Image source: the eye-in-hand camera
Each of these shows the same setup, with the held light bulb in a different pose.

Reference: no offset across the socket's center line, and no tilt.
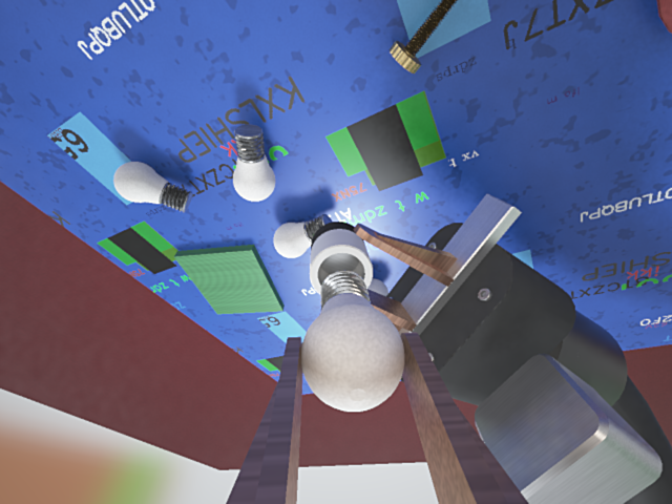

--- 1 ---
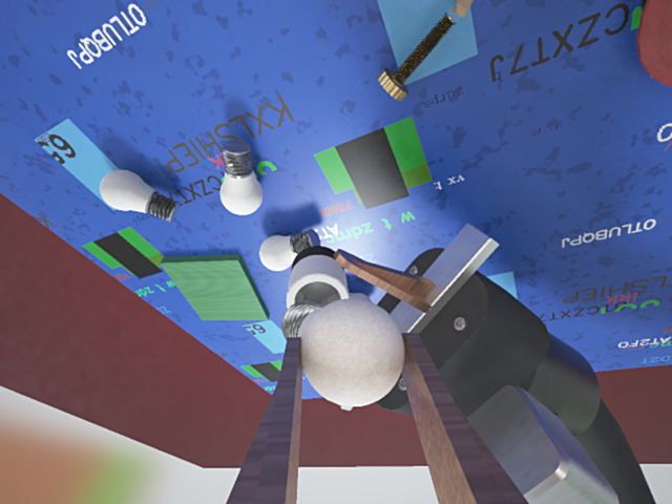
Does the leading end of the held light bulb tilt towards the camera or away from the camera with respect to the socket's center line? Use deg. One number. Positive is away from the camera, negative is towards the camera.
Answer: +23.3

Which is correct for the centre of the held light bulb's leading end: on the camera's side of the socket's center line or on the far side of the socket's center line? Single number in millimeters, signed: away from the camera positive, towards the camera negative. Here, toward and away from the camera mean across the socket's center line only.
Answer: 0

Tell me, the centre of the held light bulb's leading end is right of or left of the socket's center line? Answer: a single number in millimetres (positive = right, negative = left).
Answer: -4

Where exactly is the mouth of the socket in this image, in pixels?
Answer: [318, 302]

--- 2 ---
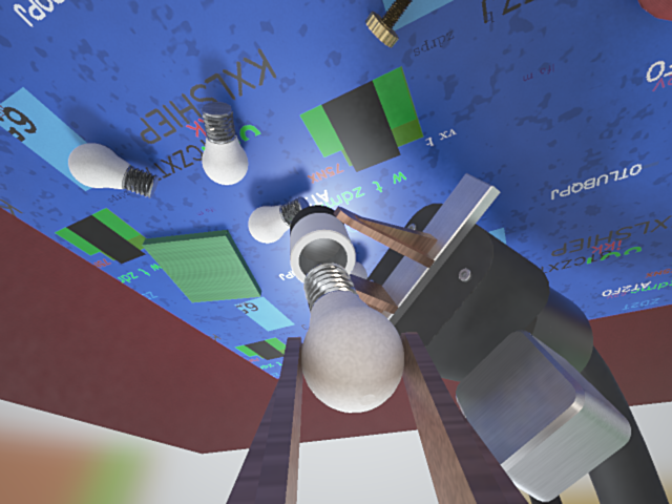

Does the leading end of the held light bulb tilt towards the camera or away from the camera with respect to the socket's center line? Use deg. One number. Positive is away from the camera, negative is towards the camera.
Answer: -4.8

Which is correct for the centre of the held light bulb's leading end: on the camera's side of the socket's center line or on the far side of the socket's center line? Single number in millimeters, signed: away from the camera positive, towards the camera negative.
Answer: +2

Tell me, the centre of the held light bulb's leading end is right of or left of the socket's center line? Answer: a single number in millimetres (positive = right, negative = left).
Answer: 0

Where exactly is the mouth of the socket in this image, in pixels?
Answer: [323, 260]

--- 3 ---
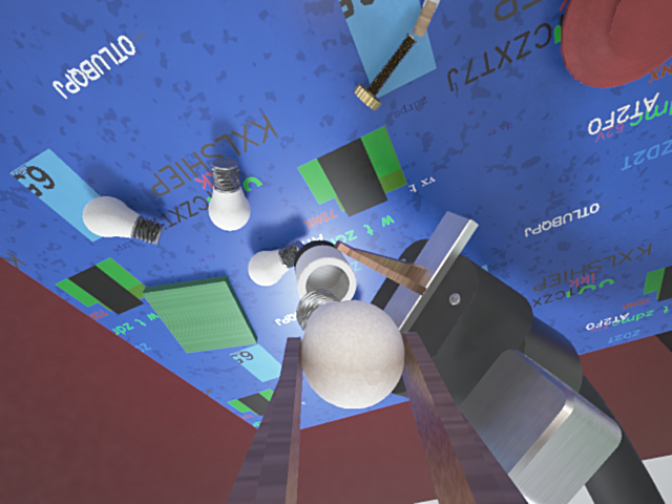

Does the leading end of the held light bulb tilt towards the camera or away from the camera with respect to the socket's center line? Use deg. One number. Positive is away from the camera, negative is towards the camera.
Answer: +4.8

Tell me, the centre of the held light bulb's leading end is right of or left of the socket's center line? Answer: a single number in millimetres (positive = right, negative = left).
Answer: -6

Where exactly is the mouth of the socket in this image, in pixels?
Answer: [327, 285]

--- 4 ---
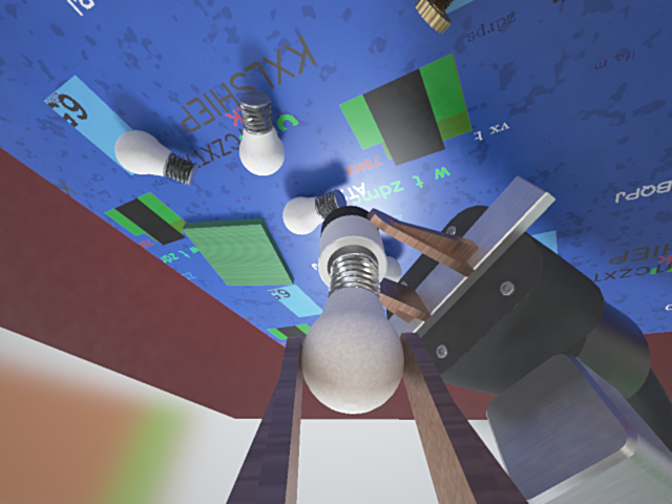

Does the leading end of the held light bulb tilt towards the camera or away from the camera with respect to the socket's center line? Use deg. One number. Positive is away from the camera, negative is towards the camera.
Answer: -10.1

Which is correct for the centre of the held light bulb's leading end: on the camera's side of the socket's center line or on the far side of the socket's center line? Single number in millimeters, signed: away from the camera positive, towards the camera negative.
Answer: -2

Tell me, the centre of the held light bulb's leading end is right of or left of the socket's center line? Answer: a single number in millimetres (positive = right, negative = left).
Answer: +1

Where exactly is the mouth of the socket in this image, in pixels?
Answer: [352, 267]

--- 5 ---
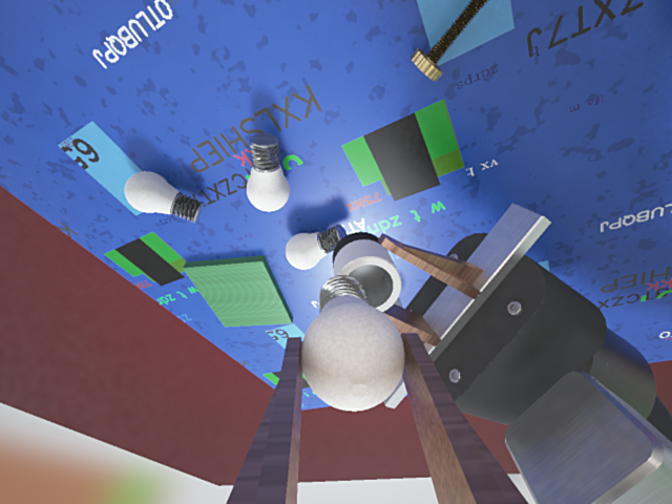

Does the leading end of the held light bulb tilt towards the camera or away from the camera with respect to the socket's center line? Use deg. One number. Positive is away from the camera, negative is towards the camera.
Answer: +2.1

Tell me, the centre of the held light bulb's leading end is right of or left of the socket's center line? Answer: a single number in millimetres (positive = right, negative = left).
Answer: -9

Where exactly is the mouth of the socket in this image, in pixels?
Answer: [368, 287]

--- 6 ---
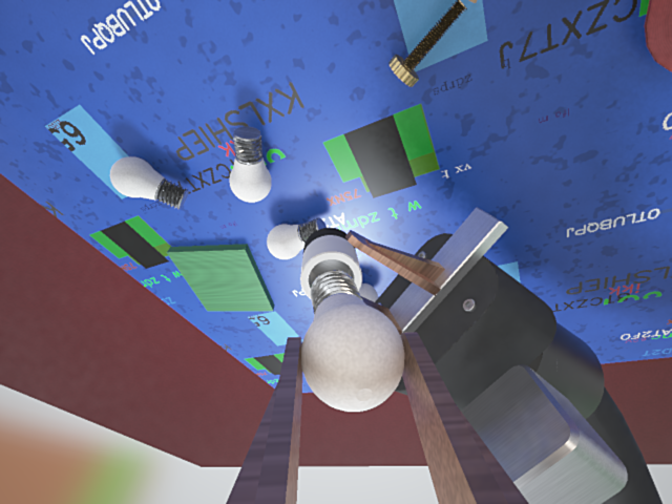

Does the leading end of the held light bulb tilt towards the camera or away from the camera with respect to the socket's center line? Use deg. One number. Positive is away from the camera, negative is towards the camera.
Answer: -0.8

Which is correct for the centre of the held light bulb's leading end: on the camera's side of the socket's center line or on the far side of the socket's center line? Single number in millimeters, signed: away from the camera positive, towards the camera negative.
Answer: -3

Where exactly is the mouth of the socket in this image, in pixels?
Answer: [331, 280]

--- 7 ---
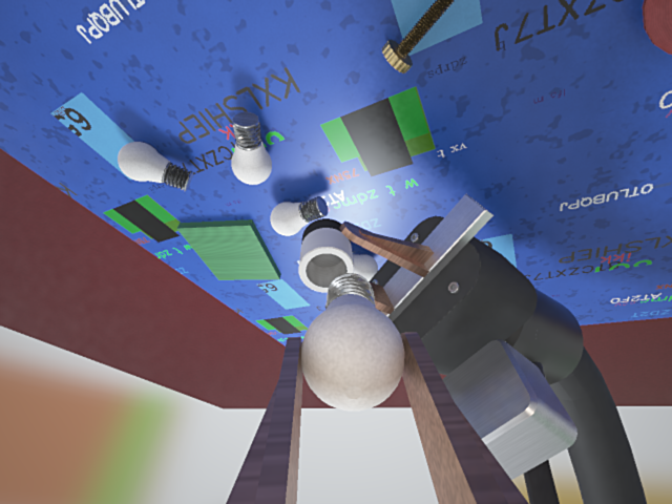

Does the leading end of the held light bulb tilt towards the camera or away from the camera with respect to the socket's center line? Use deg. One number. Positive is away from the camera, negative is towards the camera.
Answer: +10.3

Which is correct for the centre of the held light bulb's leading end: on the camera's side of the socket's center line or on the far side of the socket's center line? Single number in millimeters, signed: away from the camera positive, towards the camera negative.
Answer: -8

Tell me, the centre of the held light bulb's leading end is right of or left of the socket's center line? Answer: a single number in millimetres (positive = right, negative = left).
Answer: +7

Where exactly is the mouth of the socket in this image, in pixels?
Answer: [326, 271]
